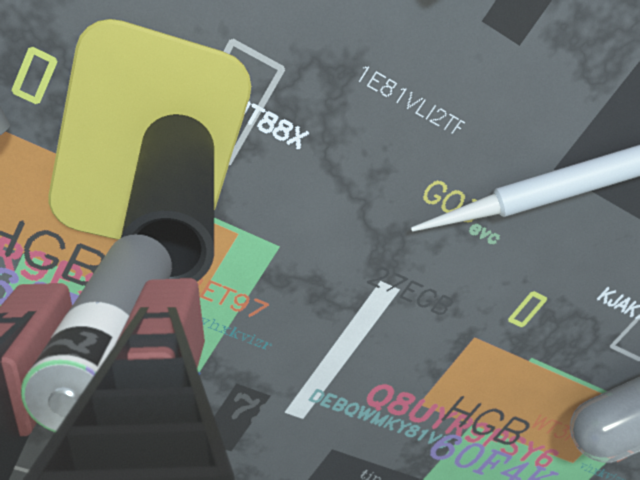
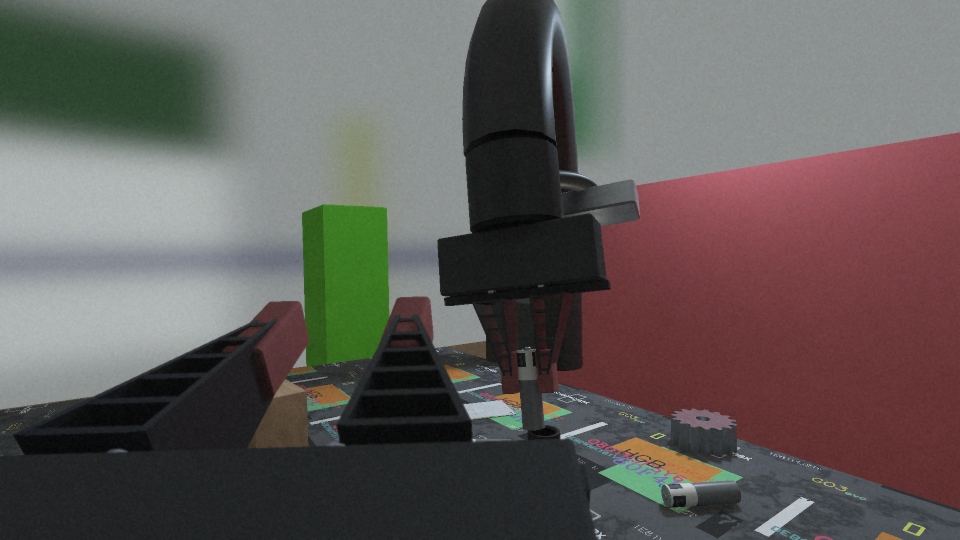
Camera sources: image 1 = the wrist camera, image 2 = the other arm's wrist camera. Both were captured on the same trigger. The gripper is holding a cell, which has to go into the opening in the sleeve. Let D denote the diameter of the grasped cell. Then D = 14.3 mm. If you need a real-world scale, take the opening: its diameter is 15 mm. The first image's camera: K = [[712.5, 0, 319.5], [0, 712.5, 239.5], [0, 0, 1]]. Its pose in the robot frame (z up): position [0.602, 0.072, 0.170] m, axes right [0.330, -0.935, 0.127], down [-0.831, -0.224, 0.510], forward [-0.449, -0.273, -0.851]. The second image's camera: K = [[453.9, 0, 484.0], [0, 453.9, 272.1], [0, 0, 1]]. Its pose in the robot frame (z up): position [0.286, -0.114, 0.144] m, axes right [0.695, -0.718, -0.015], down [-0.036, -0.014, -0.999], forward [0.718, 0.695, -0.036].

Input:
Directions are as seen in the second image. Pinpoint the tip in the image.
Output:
(533, 428)
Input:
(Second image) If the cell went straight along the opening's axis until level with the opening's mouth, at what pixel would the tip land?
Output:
(533, 430)
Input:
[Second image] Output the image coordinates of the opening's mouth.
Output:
(543, 430)
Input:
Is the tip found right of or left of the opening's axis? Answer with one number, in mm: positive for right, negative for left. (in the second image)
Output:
-6
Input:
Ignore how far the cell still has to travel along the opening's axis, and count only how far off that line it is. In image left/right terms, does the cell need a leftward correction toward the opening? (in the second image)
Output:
No
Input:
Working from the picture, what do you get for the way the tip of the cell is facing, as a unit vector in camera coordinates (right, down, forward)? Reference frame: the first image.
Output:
[0.00, -0.40, 0.92]
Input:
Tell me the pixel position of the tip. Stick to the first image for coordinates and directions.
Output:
(139, 263)
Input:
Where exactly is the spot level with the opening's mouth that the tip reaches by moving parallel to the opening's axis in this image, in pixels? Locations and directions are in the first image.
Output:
(140, 260)
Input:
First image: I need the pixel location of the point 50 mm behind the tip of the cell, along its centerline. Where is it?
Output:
(66, 399)
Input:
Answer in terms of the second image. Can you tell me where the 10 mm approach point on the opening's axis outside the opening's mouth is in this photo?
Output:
(543, 415)
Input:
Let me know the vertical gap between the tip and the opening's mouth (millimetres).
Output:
1 mm
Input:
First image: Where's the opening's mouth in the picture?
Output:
(167, 251)
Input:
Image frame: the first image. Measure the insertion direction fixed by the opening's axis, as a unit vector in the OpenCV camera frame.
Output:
[-0.13, -0.51, 0.85]
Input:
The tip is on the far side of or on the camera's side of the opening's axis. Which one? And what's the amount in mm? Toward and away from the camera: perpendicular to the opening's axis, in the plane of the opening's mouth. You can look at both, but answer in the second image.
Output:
0 mm
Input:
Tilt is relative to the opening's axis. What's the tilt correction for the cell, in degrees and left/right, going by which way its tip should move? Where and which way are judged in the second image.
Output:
4° left
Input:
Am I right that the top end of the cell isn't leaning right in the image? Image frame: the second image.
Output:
Yes
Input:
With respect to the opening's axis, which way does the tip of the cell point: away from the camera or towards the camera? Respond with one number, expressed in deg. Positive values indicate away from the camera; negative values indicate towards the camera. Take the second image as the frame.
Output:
-9
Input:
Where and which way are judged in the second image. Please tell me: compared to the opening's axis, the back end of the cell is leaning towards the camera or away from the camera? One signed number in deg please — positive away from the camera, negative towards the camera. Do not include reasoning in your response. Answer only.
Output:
9
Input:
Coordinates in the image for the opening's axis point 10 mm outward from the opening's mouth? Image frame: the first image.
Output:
(164, 276)
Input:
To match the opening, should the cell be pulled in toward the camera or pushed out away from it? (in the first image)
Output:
Pulled in
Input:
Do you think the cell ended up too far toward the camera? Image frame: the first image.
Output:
No
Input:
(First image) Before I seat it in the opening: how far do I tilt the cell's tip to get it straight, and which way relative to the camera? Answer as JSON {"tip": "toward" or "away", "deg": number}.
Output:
{"tip": "toward", "deg": 6}
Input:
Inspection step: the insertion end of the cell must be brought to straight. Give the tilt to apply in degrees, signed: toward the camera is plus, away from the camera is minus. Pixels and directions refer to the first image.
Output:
6°
